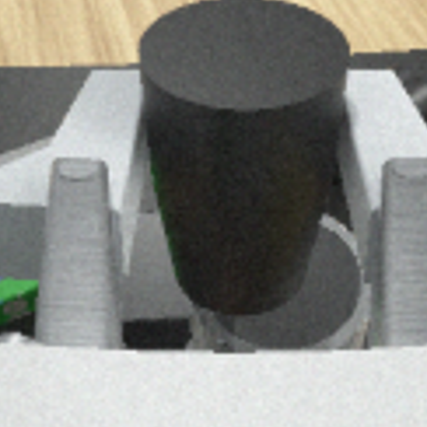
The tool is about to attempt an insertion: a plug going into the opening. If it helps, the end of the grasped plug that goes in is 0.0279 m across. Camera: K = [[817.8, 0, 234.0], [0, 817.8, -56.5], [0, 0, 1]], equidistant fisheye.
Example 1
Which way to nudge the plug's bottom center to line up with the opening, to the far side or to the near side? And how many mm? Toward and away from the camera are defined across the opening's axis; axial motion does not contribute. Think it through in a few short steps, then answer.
Bottom at (240, 266), opening at (282, 278)
Gap along the axis ≈ 6.8 mm
Pushed straight in, it lands at (240, 286)
Its miss has a component of 9.2 px to the near side
Scale that way ≈ 4.72 px/mm
Offset = 9.2 / 4.72 = 1.9 mm
So: far side, 1.9 mm
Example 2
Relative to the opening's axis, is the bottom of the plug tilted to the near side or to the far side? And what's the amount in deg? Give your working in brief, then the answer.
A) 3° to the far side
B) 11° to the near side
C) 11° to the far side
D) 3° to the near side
If it were straight, the plug would be seen about 32° from end-on
It's seen about 43° from end-on
Its upper end leans 43 - 32 = 11° to the far side, so its bottom points to the near side
So: B
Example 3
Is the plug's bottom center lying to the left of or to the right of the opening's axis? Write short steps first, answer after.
Bottom at (240, 266), opening at (282, 278)
Gap along the axis ≈ 6.8 mm
Pushed straight in, it lands at (240, 286)
Its miss has a component of 41.5 px left
Scale that way ≈ 5.67 px/mm
Offset = 41.5 / 5.67 = 7.3 mm
So: left
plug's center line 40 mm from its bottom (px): (243, 73)
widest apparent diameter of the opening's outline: 160 px
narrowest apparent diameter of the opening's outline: 133 px
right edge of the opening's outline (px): (362, 280)
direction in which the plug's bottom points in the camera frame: [-0.01, 0.91, 0.42]
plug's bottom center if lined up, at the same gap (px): (283, 258)
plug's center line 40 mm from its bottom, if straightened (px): (242, 107)
